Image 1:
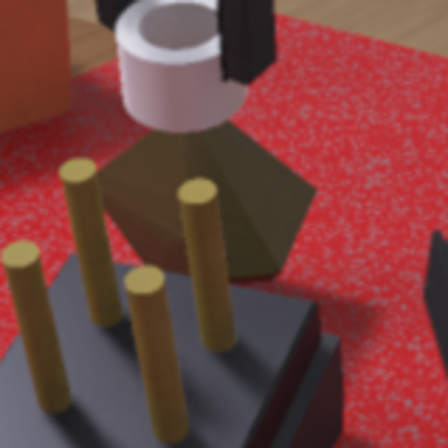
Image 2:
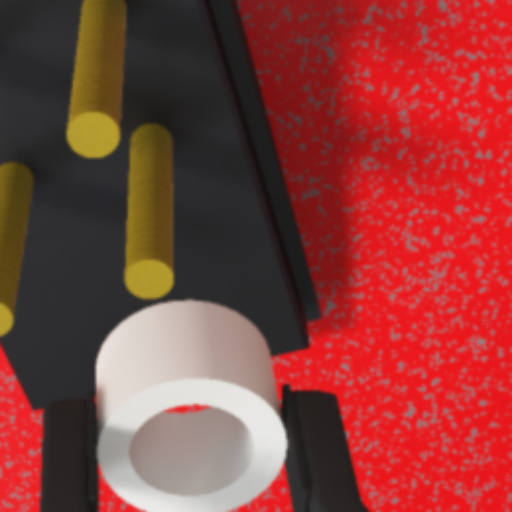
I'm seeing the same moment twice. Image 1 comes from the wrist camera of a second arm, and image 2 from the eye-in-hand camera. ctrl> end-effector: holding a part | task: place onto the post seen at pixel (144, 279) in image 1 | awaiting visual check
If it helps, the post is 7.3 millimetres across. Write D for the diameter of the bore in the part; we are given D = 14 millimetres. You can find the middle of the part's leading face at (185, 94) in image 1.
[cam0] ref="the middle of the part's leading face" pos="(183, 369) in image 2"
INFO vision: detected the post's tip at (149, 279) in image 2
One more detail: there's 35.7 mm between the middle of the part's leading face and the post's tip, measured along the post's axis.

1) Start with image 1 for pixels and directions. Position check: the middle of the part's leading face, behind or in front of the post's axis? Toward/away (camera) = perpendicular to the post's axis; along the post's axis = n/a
behind

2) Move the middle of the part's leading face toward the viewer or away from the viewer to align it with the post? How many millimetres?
5.7 mm toward

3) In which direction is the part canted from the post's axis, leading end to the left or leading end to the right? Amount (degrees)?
3° left

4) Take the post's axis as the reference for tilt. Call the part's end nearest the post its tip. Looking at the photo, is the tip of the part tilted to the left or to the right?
To the left.
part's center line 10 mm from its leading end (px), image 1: (181, 47)
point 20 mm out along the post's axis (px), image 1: (129, 196)
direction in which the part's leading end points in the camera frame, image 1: [0.13, 0.77, 0.62]
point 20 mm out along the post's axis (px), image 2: (148, 366)
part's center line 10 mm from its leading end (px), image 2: (189, 424)
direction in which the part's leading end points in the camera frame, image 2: [0.00, -0.60, 0.80]
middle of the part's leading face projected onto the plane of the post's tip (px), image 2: (180, 207)
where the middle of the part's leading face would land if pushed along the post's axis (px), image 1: (207, 249)

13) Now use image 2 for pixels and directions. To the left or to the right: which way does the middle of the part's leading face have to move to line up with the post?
left

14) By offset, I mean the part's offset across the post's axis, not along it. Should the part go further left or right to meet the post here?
left

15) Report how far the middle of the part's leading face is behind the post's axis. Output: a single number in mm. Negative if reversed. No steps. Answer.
-12.7

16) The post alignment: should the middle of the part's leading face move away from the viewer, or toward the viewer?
away
